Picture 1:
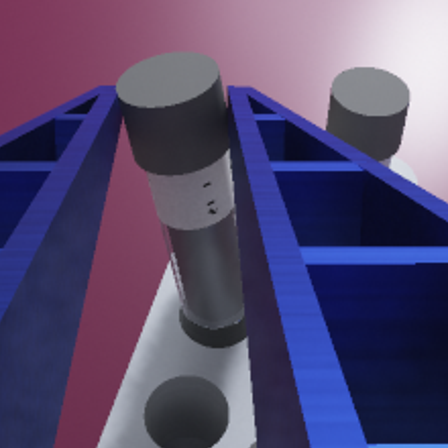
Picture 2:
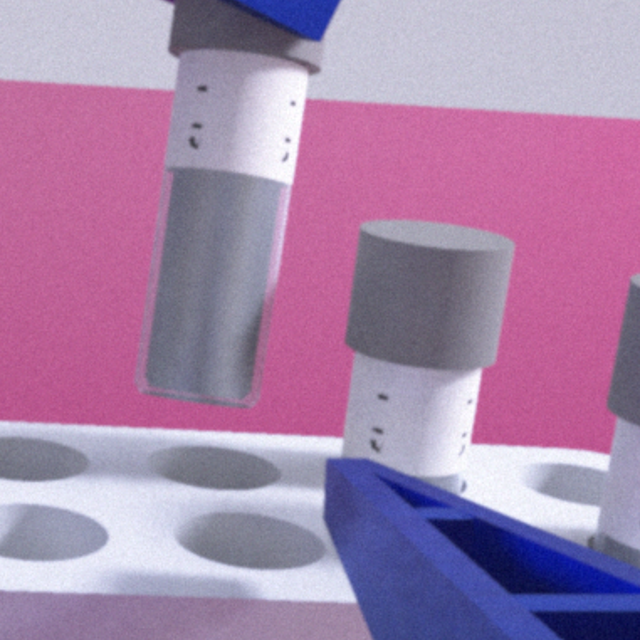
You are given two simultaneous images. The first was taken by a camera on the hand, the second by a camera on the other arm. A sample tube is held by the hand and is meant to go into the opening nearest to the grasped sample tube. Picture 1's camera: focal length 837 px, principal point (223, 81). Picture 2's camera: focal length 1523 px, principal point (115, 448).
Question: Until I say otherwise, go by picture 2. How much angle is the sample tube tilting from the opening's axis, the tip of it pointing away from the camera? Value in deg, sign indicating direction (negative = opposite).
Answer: -13
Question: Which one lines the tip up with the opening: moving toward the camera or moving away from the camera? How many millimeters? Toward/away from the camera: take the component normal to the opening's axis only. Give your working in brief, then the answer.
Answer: Picture 2: tip at (195, 399), opening at (213, 467)
Picture 1: tip at (219, 302), opening at (217, 314)
Let g be the gap along the axis, d the offset away from picture 2's camera, and s the offset to the right in picture 2
s ≈ -2.8 mm
In picture 2 it looks 7.1 mm out along the axis: 0.95 g + 0.32 d = 7.1
In picture 1 it looks 0.3 mm across the axis (right is positive): -0.91 d + 0.41 s = 0.3
Solving: g = 8.0 mm, d = -1.6 mm
Answer: 1.6 mm away
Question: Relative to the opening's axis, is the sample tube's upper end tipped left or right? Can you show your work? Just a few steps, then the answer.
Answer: Tip at (195, 399)
30 mm back along its center line: (235, 121)
If it were straight, that would be at (224, 119)
The difference has a component of 10.6 px right
At about 9.56 px/mm, that's 10.6 / 9.56 = 1.1 mm
Its upper end leans asin(1.1 / 30) = 2° that way, so its tip points left
Answer: right
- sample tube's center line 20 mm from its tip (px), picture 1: (200, 220)
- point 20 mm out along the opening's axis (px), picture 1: (219, 246)
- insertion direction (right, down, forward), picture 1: [-0.02, 0.78, 0.62]
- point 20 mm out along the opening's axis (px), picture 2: (233, 291)
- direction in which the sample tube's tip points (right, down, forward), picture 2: [-0.14, 0.99, 0.10]
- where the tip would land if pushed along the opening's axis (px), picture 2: (188, 469)
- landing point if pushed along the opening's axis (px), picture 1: (218, 328)
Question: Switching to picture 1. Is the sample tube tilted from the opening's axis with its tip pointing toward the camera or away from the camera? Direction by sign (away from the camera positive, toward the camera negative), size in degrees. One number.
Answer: -7
